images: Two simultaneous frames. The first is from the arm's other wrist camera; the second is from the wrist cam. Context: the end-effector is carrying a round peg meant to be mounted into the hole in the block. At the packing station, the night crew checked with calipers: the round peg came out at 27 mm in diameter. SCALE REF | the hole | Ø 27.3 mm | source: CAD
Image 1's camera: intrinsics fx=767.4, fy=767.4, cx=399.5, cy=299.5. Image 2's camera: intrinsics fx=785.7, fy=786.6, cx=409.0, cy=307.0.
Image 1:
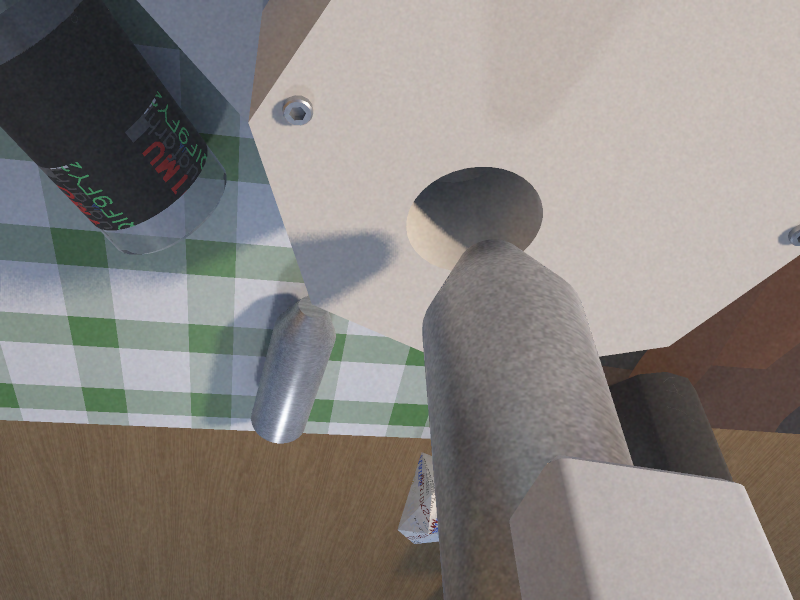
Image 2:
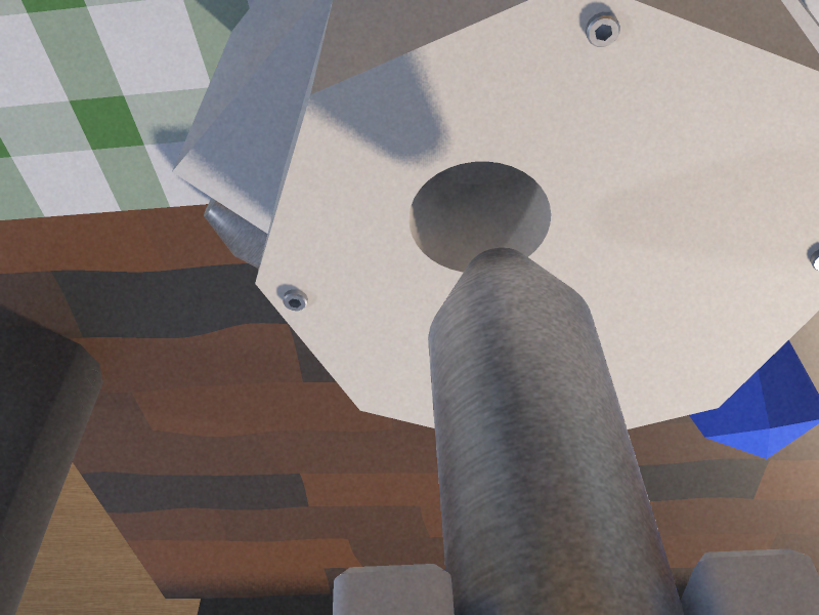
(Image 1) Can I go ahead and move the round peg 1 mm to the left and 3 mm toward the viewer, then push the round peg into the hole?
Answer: No. That move goes the wrong way. Swing the round peg's back end 5 degrees away from the viewer, pivoting on its tip. Move the round peg 1 mm to the left and 3 mm away from the viewer. Then push it straight in.
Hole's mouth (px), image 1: (474, 222)
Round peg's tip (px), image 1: (490, 265)
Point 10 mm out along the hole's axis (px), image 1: (481, 257)
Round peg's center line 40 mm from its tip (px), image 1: (525, 441)
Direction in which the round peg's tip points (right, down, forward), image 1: [-0.04, -0.67, 0.74]
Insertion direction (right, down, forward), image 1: [-0.07, -0.72, 0.69]
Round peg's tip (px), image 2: (498, 274)
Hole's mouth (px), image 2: (479, 220)
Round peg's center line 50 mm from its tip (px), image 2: (544, 516)
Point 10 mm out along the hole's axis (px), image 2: (481, 255)
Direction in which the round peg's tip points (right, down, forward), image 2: [-0.04, -0.67, 0.74]
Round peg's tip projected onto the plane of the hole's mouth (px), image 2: (494, 220)
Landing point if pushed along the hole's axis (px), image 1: (479, 211)
